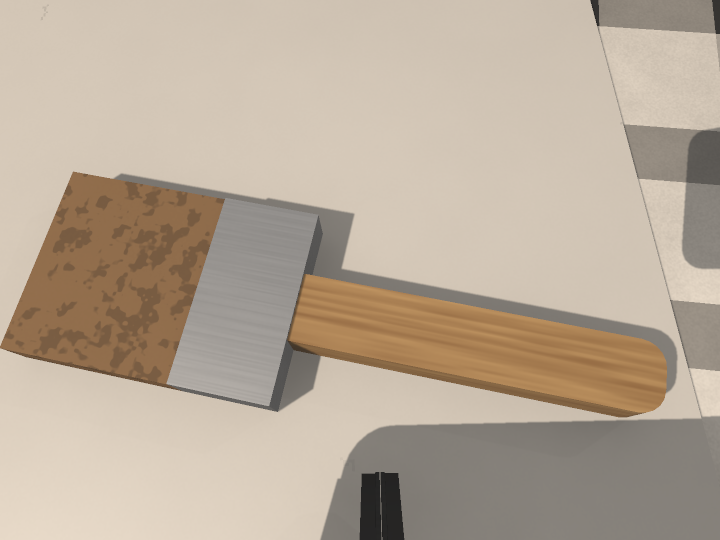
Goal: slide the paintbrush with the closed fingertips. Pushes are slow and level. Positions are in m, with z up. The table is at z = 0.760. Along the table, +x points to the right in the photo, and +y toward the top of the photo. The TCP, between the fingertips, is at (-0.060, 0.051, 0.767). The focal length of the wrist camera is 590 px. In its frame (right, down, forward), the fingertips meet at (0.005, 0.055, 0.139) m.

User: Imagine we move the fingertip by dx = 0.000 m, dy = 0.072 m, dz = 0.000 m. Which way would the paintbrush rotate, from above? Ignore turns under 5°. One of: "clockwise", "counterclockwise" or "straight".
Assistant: counterclockwise
